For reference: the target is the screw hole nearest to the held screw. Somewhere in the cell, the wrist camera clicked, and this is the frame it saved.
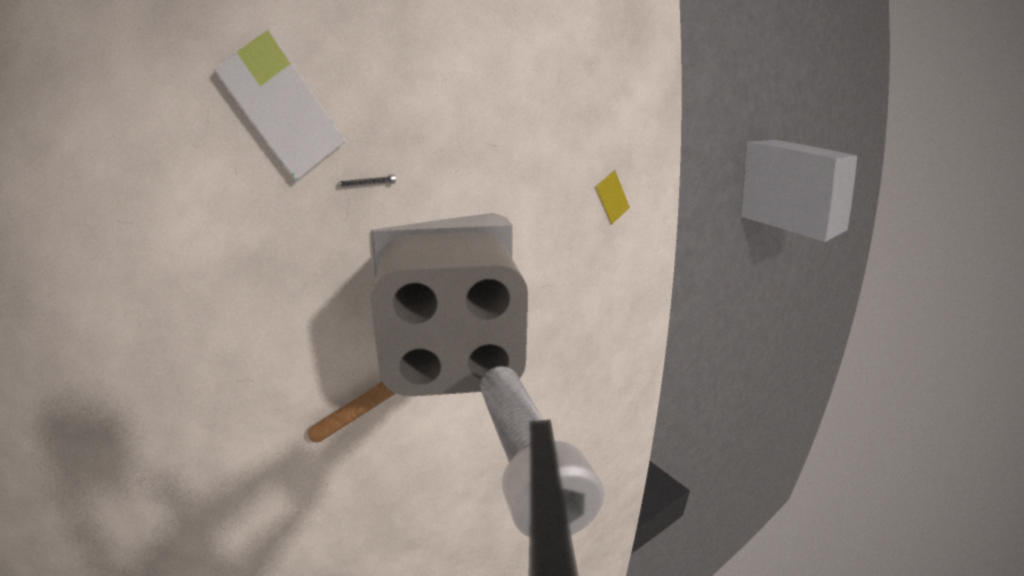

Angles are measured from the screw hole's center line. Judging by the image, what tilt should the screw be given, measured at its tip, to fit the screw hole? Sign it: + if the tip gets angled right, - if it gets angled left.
4°

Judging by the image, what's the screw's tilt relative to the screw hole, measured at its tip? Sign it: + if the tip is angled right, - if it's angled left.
-4°

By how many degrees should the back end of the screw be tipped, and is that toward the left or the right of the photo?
4°, toward the left.

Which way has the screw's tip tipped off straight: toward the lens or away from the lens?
Away from the lens, by 8°.

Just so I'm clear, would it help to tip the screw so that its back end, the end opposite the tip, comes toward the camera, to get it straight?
No

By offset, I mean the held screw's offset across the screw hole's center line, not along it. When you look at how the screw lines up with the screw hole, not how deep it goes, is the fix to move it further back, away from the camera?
No

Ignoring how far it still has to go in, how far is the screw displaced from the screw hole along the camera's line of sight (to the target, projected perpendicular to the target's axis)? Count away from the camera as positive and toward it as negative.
+5.7 mm

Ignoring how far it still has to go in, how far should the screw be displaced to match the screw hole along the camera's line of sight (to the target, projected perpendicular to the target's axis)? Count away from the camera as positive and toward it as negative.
-5.7 mm

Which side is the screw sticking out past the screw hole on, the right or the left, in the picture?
right
